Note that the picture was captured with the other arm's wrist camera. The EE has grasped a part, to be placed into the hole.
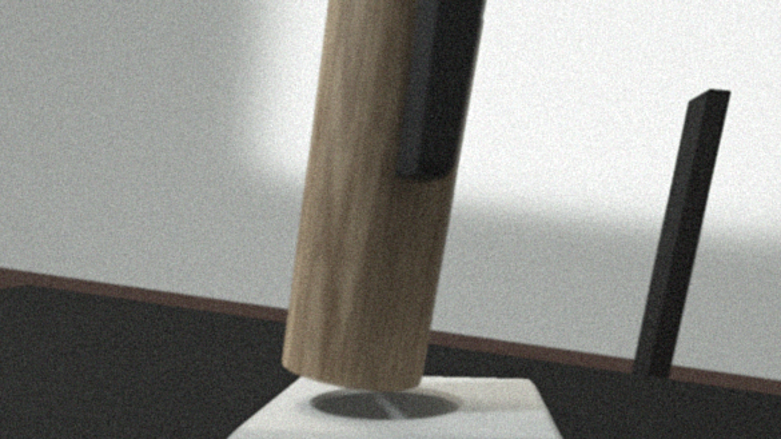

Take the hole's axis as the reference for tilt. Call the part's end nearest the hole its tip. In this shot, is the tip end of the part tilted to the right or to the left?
It's tilted to the left.

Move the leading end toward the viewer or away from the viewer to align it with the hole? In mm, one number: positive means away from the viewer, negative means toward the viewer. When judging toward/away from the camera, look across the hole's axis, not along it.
-1

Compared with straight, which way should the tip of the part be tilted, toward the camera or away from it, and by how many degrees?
Toward the camera, 4°

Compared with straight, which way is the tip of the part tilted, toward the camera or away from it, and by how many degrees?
Away from the camera, 4°

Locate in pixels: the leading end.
x=352, y=369

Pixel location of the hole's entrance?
x=386, y=401

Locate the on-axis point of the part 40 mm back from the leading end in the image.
x=395, y=82

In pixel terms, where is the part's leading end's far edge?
x=354, y=354

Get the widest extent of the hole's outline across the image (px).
143 px

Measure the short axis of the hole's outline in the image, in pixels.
32 px

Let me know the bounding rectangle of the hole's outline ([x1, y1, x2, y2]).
[315, 386, 458, 419]

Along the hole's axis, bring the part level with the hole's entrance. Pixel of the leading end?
x=352, y=400
